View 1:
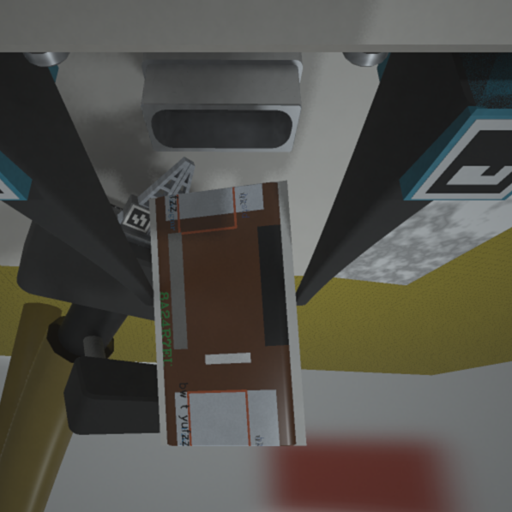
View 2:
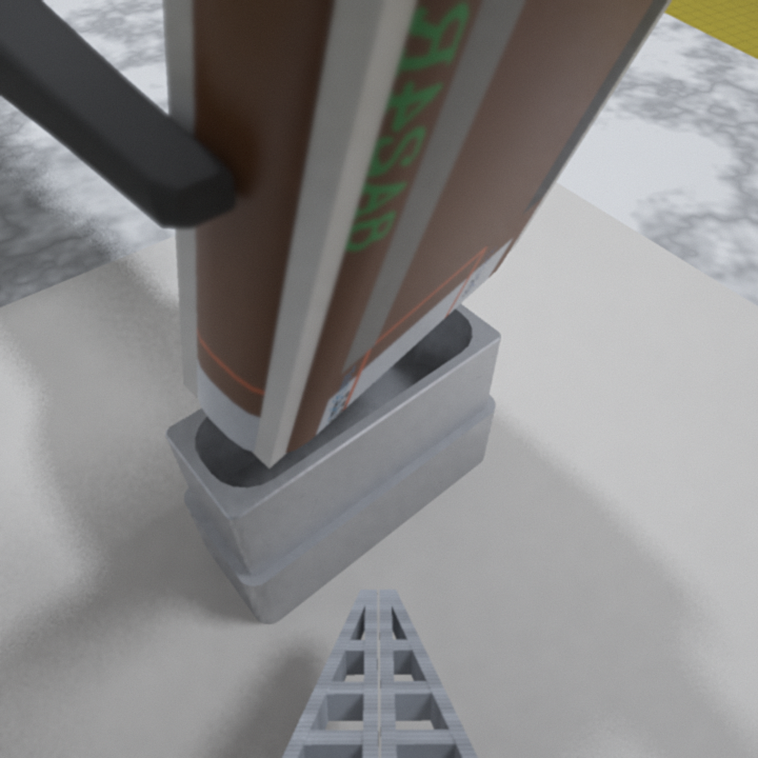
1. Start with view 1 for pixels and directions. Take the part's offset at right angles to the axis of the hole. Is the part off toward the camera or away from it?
away
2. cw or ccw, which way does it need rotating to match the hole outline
cw
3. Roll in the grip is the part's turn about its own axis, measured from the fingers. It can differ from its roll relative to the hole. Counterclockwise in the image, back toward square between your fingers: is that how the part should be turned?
No
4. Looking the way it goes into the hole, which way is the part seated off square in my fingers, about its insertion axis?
Counterclockwise
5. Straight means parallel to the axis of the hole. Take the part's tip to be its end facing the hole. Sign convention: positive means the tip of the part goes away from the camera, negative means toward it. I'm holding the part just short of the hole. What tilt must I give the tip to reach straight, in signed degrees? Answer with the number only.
16
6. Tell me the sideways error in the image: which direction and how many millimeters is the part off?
Left, 0.9 mm
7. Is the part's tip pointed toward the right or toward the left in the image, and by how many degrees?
Toward the left, 5°
